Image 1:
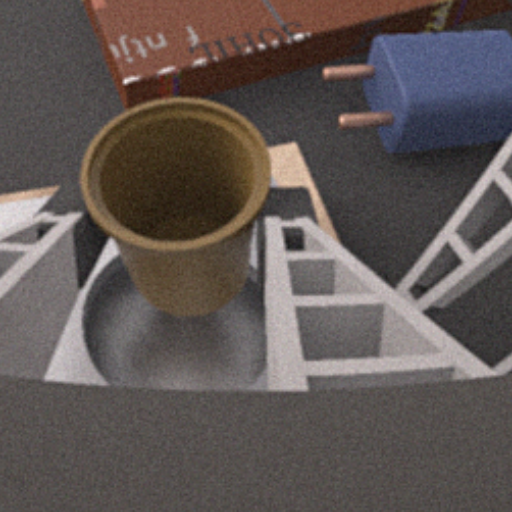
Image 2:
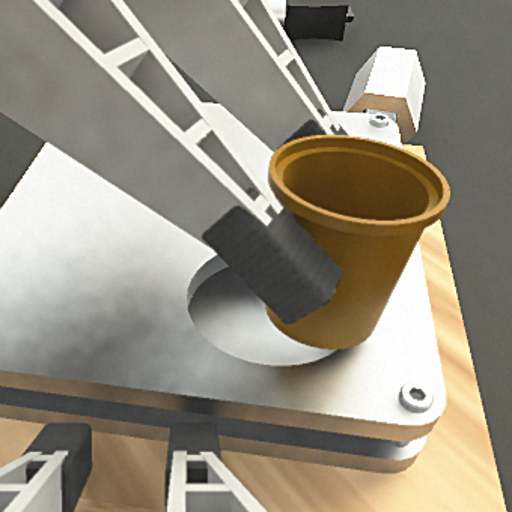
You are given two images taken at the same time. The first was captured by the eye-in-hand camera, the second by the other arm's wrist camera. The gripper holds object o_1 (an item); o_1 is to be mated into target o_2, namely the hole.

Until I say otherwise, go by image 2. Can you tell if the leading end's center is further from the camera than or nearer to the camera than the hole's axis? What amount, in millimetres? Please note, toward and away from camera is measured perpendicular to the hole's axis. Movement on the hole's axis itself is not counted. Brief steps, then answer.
Image 2: leading end at (320, 309), hole at (272, 298)
Image 1: leading end at (189, 263), hole at (179, 319)
Let g be the gap along the axis, d the offset away from image 2's camera, and s the offset to the right in image 2
s ≈ 9.9 mm
In image 2 it looks -1.0 mm out along the axis: 0.71 g + 0.7 d - 0.04 s = -1.0
In image 1 it looks 2.2 mm across the axis (right is positive): -0.99 d - 0.14 s = 2.2
Solving: g = 2.7 mm, d = -3.6 mm
Answer: 3.6 mm nearer

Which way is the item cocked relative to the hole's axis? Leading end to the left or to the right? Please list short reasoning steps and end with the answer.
Leading end at (320, 309)
20 mm back along its center line: (343, 225)
If it were straight, that would be at (337, 229)
The difference has a component of 5.1 px to the right
At about 5.91 px/mm, that's 5.1 / 5.91 = 0.9 mm
Its tail end leans asin(0.9 / 20) = 3° that way, so its leading end points to the left
Answer: left

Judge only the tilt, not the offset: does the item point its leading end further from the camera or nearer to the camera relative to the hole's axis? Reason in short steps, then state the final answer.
If it were straight, the item would be seen about 45° from end-on
It's seen about 50° from end-on
Its tail end leans 50 - 45 = 5° further from the camera, so its leading end points nearer to the camera
Answer: nearer

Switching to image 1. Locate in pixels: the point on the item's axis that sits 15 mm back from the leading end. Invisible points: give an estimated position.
(183, 220)

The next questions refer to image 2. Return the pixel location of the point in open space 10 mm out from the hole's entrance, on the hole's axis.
(277, 262)

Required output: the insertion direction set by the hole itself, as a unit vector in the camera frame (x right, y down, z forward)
[0.01, 0.70, 0.72]

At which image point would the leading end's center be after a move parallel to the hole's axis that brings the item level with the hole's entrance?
(318, 318)

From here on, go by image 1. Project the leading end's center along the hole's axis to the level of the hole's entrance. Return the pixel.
(189, 269)

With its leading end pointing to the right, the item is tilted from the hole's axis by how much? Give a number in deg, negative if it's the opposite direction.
5

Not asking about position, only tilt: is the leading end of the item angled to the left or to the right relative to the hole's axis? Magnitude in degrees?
5 degrees right

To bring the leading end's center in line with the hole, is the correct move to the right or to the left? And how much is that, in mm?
2.0 mm left

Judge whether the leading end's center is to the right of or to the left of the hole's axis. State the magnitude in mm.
2.0 mm right
